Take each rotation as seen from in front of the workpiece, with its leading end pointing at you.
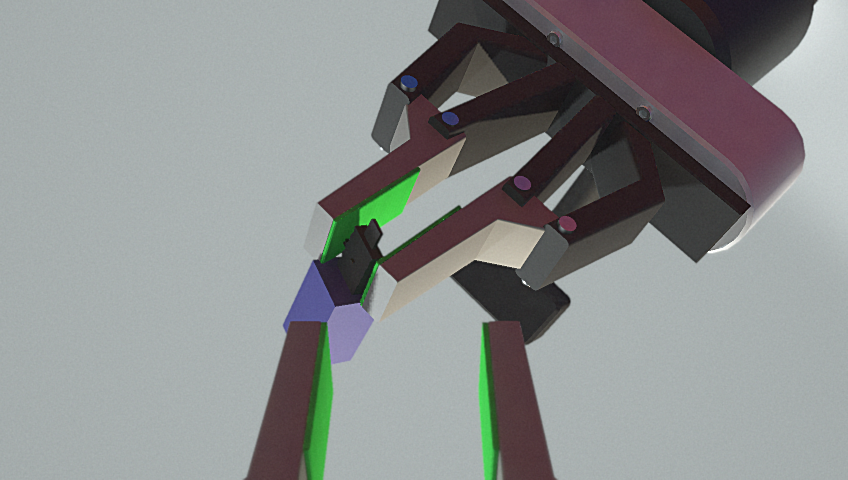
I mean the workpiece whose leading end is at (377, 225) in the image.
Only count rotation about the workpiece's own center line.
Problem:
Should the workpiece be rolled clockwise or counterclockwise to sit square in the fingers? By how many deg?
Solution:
counterclockwise, 21°
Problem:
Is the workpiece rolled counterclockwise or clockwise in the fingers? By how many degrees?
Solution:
clockwise, 21°
